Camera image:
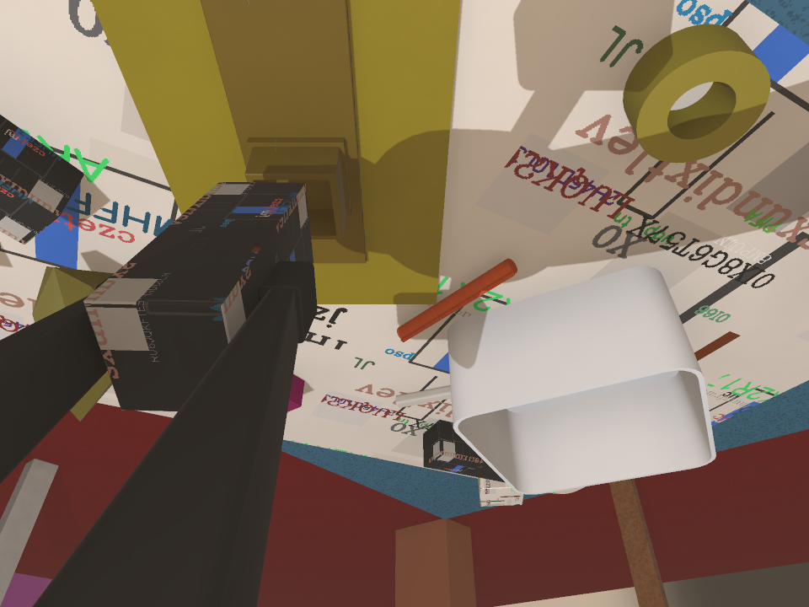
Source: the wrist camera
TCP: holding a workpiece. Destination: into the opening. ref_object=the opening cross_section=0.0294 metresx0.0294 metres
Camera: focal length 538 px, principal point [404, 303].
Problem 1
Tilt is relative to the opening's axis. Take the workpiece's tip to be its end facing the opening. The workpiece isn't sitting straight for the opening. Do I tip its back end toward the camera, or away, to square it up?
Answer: Away
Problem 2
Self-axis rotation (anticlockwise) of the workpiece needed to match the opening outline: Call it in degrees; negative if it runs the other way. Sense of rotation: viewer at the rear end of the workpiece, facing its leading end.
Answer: -1
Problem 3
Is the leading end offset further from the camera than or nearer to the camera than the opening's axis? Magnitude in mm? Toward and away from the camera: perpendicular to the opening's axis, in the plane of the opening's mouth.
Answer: nearer, 18.7 mm
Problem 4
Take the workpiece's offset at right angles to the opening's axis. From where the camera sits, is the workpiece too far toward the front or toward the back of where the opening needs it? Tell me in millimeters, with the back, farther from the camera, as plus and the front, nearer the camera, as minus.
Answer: -18.7 mm
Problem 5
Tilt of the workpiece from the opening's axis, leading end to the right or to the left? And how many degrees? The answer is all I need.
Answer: right, 9°
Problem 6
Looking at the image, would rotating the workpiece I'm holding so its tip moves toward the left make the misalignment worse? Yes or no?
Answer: No
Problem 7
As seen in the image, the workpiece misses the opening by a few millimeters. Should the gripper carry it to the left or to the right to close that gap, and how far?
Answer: To the right, 9.0 mm
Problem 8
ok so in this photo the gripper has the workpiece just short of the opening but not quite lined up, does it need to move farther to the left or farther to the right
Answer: farther to the right
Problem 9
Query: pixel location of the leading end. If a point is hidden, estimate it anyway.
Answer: [268, 223]
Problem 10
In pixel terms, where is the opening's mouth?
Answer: [297, 209]
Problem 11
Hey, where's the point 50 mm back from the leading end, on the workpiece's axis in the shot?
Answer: [217, 293]
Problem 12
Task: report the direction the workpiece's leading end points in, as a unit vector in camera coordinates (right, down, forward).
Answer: [0.05, -0.50, 0.87]
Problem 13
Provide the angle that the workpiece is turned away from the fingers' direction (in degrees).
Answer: 6°
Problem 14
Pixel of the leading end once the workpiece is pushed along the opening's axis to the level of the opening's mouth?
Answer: [281, 167]
